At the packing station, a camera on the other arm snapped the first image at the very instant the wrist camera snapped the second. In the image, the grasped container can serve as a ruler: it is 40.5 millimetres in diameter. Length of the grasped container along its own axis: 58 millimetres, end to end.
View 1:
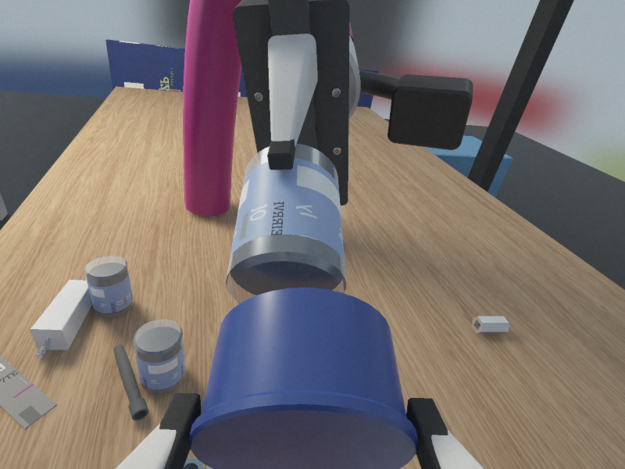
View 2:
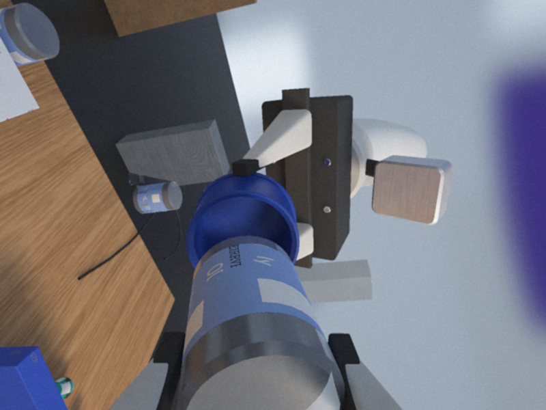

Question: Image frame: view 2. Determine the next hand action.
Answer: Tilt the grasped container's rear end 7° to the left, pivoting on its leading end. Move the grasped container 2.0 mm to the left and 6.3 mm nearer to the camera. Then push it straight in.
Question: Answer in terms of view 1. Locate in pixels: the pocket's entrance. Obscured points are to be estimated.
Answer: (305, 341)
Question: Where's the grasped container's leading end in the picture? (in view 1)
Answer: (286, 293)
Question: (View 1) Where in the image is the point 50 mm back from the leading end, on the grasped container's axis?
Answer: (290, 191)
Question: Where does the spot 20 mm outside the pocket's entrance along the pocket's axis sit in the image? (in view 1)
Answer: (305, 288)
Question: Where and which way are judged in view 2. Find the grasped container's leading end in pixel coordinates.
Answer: (244, 279)
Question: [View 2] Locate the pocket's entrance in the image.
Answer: (242, 245)
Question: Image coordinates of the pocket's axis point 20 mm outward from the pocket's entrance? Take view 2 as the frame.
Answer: (240, 269)
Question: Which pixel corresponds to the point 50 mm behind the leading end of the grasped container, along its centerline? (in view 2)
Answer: (260, 387)
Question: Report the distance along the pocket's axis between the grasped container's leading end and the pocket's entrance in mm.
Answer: 17.1 mm
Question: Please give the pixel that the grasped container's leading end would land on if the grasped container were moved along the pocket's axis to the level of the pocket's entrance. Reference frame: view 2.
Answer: (246, 258)
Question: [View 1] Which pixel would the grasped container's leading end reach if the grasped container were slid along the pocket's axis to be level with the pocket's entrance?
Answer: (283, 338)
